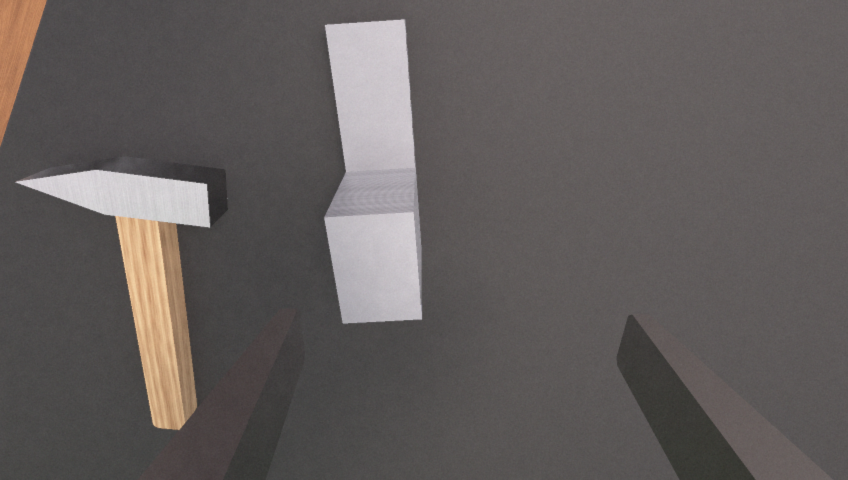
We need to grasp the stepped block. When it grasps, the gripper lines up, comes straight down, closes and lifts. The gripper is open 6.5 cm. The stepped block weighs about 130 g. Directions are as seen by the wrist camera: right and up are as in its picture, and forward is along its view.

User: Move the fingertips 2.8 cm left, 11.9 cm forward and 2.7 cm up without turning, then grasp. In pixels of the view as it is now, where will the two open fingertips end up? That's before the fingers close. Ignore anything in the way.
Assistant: (312, 222) and (450, 224)

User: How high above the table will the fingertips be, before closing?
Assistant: 3.7 cm

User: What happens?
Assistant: It's held firmly, and lifts cleanly.
